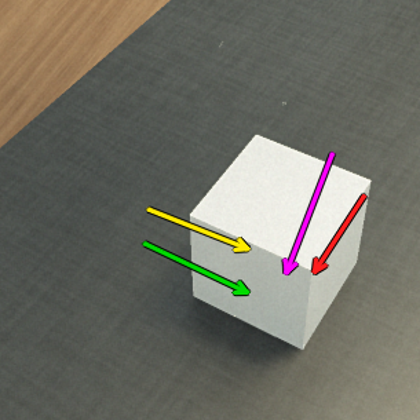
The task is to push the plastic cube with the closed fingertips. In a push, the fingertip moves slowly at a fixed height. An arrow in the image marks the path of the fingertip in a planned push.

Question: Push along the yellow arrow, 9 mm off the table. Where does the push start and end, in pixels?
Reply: From (148, 209) to (247, 248)

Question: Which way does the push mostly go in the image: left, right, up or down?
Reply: right

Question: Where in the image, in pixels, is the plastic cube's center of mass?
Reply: (279, 240)

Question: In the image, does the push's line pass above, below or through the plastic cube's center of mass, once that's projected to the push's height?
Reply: Through it

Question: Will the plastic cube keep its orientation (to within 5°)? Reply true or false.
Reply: true
